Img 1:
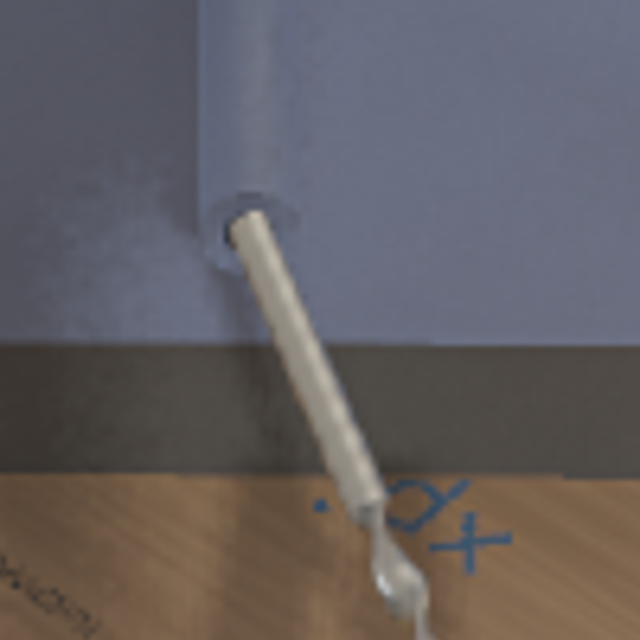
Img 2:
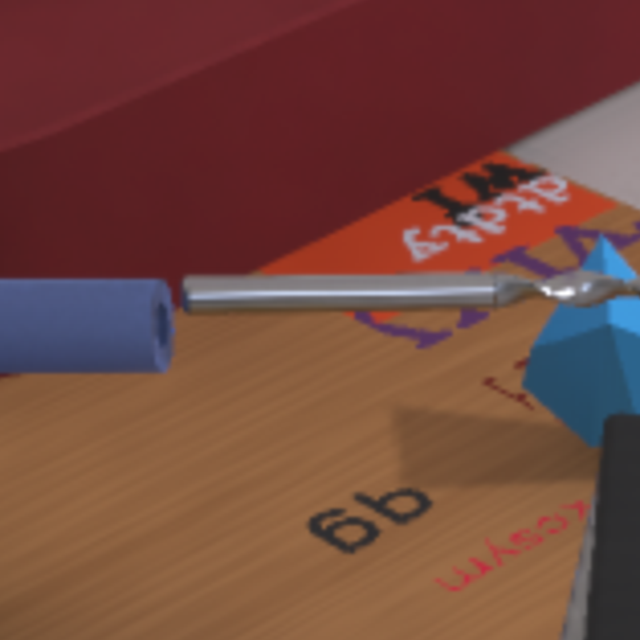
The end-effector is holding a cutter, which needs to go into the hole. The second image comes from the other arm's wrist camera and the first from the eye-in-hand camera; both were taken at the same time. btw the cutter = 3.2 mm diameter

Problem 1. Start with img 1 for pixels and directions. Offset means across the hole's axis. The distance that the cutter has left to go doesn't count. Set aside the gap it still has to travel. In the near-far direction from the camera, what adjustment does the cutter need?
Move it farther from the camera.

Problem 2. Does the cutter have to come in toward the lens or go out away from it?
out

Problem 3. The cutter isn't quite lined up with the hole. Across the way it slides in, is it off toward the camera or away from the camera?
toward

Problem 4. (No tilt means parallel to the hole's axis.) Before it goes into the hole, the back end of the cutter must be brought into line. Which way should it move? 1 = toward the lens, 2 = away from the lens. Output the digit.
1

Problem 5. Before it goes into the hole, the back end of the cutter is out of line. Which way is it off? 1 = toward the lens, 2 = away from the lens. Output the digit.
2

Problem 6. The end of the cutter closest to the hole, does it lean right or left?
It leans left.
